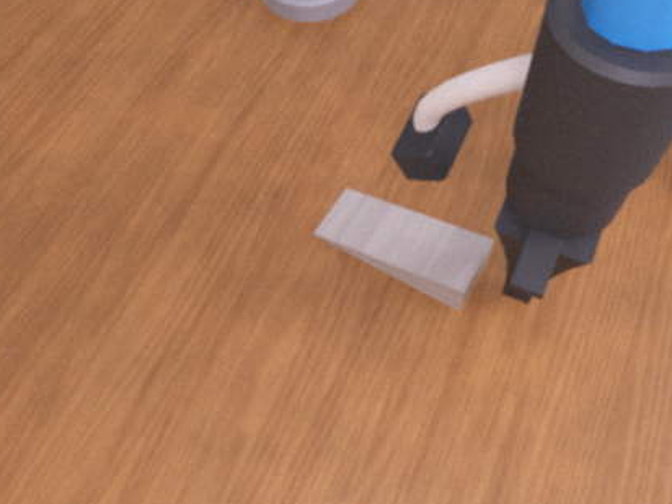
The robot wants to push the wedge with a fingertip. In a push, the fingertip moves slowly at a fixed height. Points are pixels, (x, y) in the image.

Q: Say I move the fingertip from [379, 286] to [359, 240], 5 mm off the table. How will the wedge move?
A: It slides, and turns clockwise by about 20° (seen from above).
